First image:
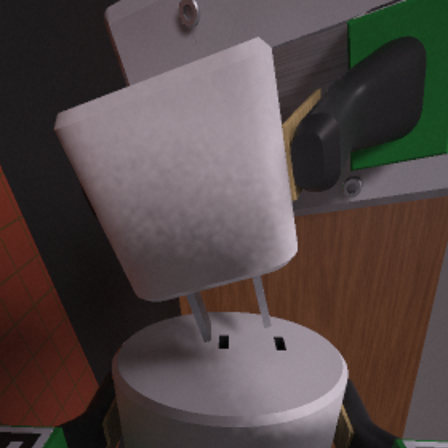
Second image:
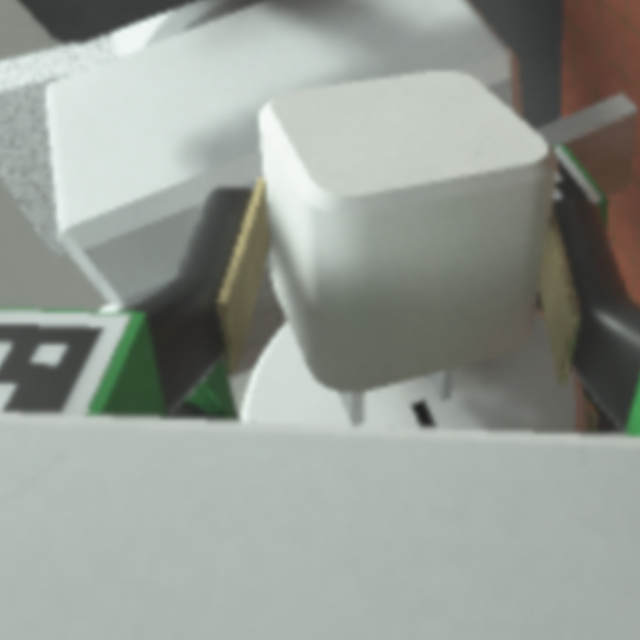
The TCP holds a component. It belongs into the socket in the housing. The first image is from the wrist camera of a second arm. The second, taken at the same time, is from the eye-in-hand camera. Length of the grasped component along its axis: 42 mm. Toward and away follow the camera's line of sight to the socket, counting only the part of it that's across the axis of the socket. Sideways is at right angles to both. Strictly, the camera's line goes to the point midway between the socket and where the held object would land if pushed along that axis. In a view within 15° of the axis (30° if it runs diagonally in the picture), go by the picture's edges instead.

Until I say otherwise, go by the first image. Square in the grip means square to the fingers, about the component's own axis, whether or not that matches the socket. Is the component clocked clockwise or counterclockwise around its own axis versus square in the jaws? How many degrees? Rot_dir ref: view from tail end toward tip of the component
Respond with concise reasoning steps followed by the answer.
Across its tip, its midline runs from [205, 334] to [269, 318]
Square in the fingers, that would run from [207, 326] to [268, 327]
So it's rolled about 23° counterclockwise
Answer: Counterclockwise, 23°

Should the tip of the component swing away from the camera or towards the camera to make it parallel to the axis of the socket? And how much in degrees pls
Towards, 13°

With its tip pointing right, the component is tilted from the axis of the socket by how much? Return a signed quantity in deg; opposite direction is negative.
16

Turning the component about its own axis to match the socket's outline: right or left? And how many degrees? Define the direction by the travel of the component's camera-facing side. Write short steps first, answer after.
Across its tip, its midline runs from [205, 334] to [269, 318]
Matched to the socket, that would run from [205, 334] to [270, 319]
So it's rolled about 2° right
Answer: Left, 2°

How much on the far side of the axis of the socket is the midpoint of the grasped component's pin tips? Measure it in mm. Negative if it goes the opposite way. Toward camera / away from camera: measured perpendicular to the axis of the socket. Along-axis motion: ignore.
-3.1
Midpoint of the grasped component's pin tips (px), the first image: [236, 326]
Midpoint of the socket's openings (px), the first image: [251, 342]
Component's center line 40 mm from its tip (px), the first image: [165, 90]
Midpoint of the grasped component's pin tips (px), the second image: [394, 397]
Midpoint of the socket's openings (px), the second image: [384, 441]
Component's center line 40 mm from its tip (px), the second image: [402, 138]
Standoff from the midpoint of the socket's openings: 4.9 mm
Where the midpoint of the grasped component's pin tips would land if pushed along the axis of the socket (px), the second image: [400, 412]
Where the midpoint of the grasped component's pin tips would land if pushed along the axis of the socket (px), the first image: [236, 347]
